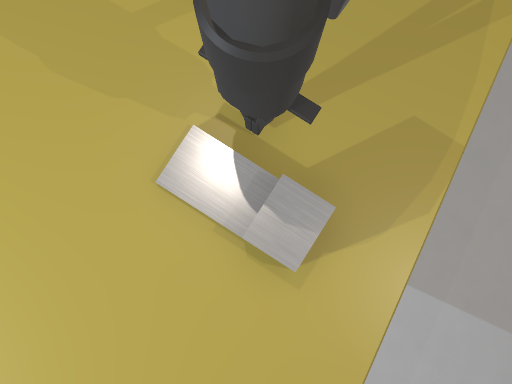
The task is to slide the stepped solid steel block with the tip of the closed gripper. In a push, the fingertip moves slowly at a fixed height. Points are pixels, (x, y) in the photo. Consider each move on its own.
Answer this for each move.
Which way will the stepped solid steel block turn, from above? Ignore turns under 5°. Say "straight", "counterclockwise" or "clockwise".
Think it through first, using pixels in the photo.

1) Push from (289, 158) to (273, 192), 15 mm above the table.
Center of mass: (266, 211)
Looking along the push, its line passes 1 mm right of the center of mass.
That leaves almost no lever to turn it.
Answer: straight

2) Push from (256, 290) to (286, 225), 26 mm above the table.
Center of mass: (266, 211)
Looking along the push, its line passes 20 mm right of the center of mass.
Pushing on the right turns it counterclockwise.
Answer: counterclockwise

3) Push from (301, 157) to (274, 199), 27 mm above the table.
Center of mass: (266, 211)
Looking along the push, its line passes 1 mm left of the center of mass.
That leaves almost no lever to turn it.
Answer: straight

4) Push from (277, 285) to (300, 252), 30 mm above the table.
Center of mass: (266, 211)
Looking along the push, its line passes 42 mm right of the center of mass.
Pushing on the right turns it counterclockwise.
Answer: counterclockwise

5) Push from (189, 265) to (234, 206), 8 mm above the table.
Center of mass: (266, 211)
Looking along the push, its line passes 24 mm left of the center of mass.
Pushing on the left turns it clockwise.
Answer: clockwise

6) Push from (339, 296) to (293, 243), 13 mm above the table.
Center of mass: (266, 211)
The line of the push goes through the center of mass.
That leaves almost no lever to turn it.
Answer: straight

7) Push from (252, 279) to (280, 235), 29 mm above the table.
Center of mass: (266, 211)
Looking along the push, its line passes 20 mm right of the center of mass.
Pushing on the right turns it counterclockwise.
Answer: counterclockwise

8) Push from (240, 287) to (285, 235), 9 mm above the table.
Center of mass: (266, 211)
Looking along the push, its line passes 25 mm right of the center of mass.
Pushing on the right turns it counterclockwise.
Answer: counterclockwise
